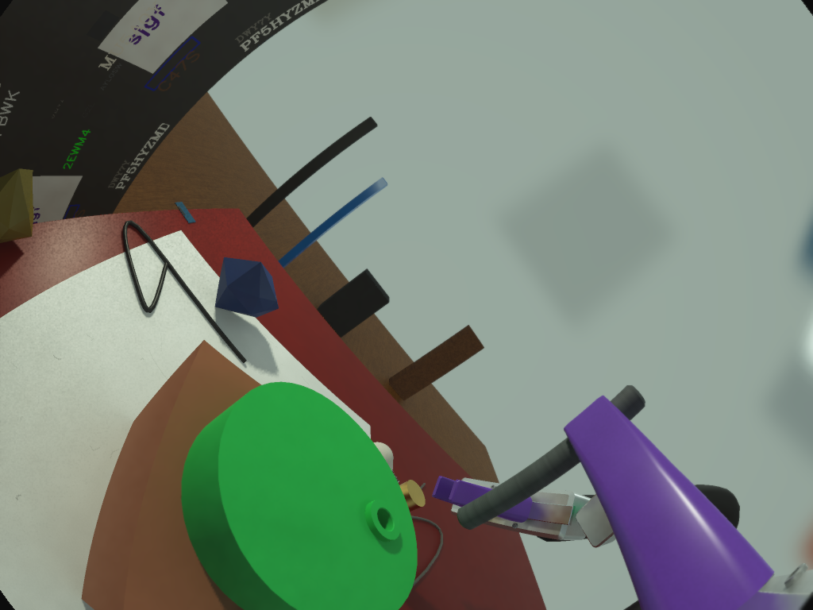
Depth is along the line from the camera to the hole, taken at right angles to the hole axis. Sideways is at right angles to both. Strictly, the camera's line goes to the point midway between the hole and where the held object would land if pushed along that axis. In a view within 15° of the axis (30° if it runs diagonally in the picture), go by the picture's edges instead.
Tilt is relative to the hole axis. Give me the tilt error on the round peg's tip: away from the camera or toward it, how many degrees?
Away from the camera, 8.7°

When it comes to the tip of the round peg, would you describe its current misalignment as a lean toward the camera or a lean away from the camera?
Away

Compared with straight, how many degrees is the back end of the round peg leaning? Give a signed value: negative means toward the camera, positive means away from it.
-8.7°

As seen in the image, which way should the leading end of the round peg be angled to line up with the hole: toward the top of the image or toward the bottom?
top

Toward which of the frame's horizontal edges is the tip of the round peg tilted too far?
Toward the bottom edge

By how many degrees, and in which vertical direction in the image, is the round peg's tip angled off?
2.9° down

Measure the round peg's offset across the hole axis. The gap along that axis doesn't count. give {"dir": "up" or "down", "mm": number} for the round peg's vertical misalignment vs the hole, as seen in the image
{"dir": "down", "mm": 12.6}
